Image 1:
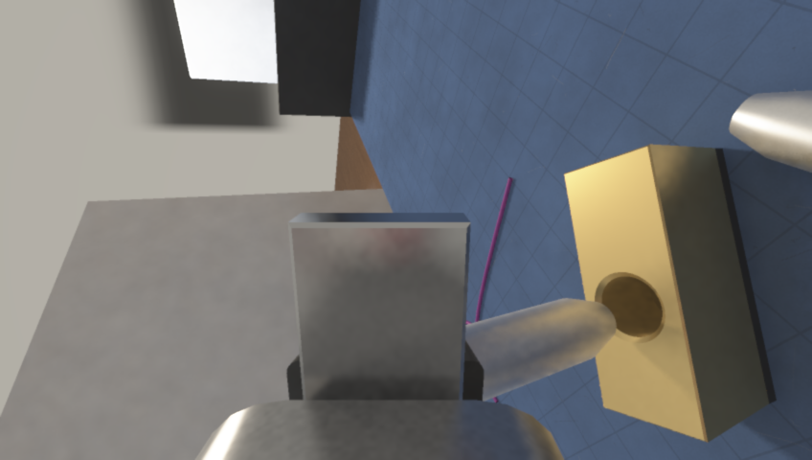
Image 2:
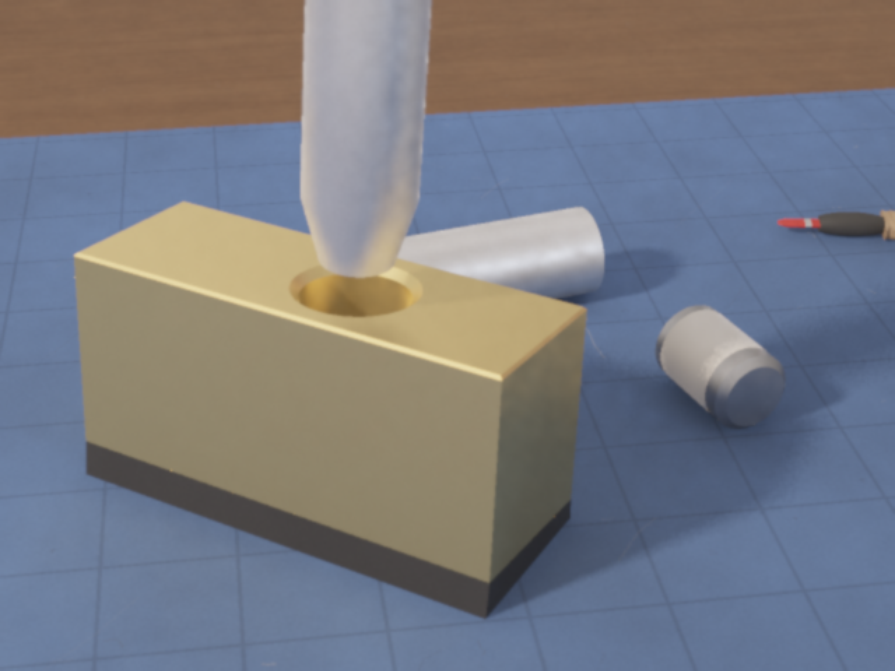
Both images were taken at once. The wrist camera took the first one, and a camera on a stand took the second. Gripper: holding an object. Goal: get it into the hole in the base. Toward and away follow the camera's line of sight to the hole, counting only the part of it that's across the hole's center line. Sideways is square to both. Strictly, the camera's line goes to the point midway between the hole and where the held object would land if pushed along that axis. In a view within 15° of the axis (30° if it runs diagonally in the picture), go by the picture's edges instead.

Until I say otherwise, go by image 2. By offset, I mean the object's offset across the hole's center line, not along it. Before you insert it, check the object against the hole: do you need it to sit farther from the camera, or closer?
Farther
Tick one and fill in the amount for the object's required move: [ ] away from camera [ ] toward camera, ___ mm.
Away from camera, 8.0 mm
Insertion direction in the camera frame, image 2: [-0.04, 0.90, 0.44]
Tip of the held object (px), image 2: (357, 260)
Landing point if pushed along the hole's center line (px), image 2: (356, 303)
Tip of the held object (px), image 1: (597, 320)
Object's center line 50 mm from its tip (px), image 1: (504, 351)
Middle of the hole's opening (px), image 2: (355, 288)
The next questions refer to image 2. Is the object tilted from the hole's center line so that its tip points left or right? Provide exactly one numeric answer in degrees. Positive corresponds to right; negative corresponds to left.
-1.4
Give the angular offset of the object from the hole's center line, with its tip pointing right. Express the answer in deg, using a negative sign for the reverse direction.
-1.4
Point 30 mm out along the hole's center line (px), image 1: (577, 320)
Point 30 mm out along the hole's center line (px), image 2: (358, 158)
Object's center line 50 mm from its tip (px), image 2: (367, 30)
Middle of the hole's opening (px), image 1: (626, 307)
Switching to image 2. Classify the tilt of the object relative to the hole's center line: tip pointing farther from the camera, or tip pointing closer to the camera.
Farther
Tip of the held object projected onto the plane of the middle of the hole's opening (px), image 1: (613, 316)
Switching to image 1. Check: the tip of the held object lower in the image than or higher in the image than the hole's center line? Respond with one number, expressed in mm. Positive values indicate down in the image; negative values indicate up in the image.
2.1
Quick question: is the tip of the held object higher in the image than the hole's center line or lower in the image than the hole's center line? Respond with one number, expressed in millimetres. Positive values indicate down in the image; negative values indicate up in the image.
2.1
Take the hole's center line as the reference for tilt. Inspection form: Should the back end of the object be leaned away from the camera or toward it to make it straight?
The back end should be leaned 1.5° toward the camera.
